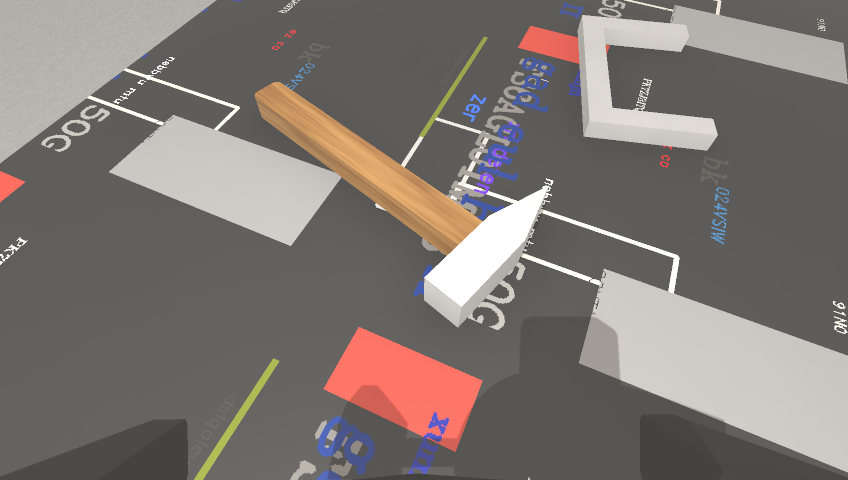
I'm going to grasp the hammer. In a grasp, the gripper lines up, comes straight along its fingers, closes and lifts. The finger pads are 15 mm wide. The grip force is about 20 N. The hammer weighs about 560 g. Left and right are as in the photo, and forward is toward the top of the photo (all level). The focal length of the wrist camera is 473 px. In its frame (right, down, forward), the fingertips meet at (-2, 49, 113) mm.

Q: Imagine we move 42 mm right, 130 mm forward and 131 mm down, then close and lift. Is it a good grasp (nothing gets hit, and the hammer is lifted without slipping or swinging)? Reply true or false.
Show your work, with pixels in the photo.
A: Open fingertips: (399, 268) and (572, 267)
Their height above the table: 9 mm
Way in: clear.
The fingers overlap it by 27 mm from their tips.
Width at the pads: 53 mm
Once gripped, the pads press on it head-on.
Weight: about 560 g
Center of mass: (469, 244)
The pads can hold that.
Answer: true
